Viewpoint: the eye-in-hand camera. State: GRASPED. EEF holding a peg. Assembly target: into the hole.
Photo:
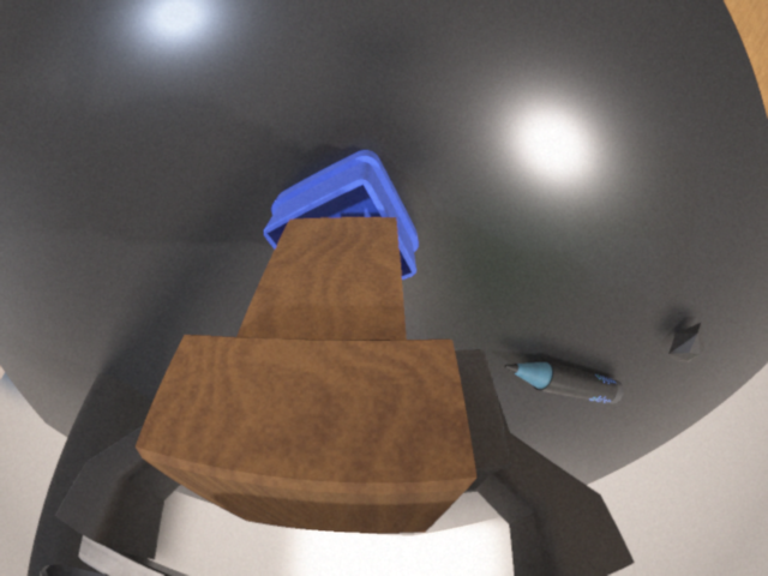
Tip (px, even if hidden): (346, 259)
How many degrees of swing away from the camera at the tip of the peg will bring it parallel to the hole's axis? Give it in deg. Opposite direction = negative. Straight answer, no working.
-1
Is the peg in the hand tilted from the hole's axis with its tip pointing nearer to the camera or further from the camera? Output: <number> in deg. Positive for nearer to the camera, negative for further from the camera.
-1
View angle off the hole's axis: 35°
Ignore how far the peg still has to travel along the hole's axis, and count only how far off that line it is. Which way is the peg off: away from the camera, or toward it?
away
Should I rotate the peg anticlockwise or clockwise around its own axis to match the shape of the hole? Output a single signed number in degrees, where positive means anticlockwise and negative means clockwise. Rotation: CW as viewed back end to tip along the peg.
26
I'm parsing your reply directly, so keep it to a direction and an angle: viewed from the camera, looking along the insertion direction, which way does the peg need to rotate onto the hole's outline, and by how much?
counterclockwise 26°
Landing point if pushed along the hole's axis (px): (346, 258)
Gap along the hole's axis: 0.4 mm
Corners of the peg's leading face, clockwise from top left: (295, 220), (391, 218), (390, 293), (308, 294)
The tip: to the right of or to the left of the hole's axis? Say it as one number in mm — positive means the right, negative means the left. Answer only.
2.0
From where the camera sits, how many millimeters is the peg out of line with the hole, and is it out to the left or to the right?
2.0 mm, to the right
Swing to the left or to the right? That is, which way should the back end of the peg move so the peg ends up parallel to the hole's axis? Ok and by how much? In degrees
0°
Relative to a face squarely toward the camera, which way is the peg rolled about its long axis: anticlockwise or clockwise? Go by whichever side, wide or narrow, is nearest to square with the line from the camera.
Anticlockwise
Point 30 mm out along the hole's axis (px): (327, 326)
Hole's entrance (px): (340, 252)
